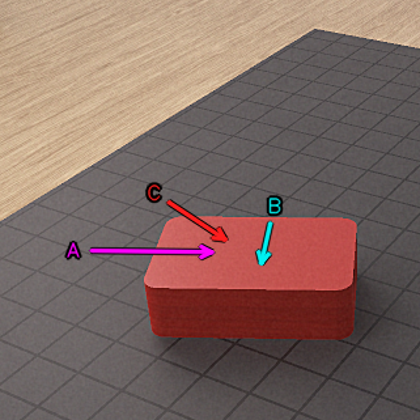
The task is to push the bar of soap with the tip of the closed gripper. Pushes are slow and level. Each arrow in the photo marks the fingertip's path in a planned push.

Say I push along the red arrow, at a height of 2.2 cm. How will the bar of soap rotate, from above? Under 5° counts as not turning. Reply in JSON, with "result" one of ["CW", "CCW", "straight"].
{"result": "CCW"}
